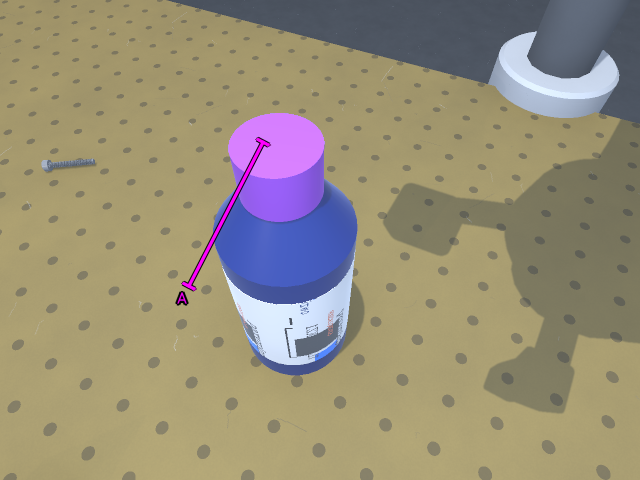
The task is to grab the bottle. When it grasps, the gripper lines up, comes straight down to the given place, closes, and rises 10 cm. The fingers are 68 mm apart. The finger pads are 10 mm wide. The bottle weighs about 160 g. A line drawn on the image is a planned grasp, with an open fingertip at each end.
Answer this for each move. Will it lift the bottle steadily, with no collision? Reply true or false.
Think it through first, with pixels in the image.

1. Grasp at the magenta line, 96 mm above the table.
Open fingertips: [188, 286] and [263, 142]
Way in: clear.
The fingers overlap it by 10 mm from their tips.
They meet a corner or a slope.
That's too steep for friction to hold.
Answer: false
